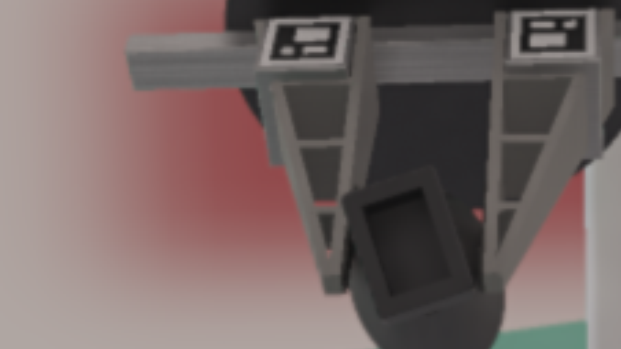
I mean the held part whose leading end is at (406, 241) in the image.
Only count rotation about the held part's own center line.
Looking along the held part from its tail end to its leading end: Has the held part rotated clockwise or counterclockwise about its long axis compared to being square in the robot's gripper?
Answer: clockwise

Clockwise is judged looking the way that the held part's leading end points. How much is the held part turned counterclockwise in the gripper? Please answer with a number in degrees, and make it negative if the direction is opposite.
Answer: -17.9

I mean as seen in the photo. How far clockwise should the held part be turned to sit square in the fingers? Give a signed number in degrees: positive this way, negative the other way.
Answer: +17.9

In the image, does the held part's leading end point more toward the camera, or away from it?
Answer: toward

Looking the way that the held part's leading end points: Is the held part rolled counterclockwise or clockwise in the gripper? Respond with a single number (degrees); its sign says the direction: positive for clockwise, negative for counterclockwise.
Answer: +17.9
